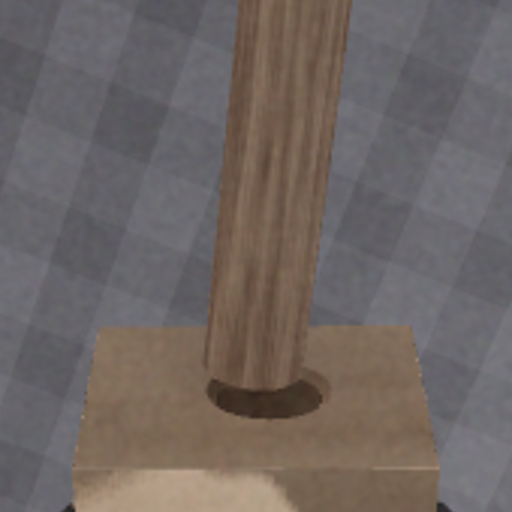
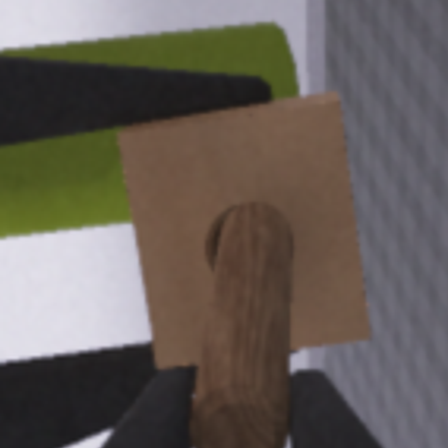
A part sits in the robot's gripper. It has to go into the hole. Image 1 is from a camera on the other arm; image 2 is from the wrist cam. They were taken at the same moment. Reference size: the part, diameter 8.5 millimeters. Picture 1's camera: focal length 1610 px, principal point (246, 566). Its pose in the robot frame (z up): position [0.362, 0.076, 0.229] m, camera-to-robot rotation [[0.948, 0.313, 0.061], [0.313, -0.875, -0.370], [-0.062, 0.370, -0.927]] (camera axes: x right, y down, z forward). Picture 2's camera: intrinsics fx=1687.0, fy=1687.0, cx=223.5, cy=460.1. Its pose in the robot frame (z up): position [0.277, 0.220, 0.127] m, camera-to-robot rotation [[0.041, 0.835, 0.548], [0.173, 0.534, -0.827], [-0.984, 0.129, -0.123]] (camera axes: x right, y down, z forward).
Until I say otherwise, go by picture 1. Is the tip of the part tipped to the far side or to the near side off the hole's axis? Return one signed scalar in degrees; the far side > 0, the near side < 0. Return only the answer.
1
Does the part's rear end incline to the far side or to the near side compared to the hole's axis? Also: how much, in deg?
Near side, 1°
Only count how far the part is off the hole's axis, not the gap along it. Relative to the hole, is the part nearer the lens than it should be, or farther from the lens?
Farther
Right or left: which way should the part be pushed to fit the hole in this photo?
It should be pushed to the right.
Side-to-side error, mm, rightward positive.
-2 mm
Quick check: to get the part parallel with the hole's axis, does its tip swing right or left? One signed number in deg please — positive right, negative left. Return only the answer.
6
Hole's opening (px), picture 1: (269, 390)
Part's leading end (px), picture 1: (251, 379)
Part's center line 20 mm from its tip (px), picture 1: (277, 153)
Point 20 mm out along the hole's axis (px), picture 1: (269, 161)
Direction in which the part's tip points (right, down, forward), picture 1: [-0.10, 0.83, 0.55]
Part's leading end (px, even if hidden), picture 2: (256, 234)
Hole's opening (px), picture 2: (249, 247)
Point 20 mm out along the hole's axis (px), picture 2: (244, 275)
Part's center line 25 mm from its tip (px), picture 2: (251, 293)
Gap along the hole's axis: 1 mm
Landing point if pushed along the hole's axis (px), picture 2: (256, 233)
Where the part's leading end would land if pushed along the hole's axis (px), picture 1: (251, 384)
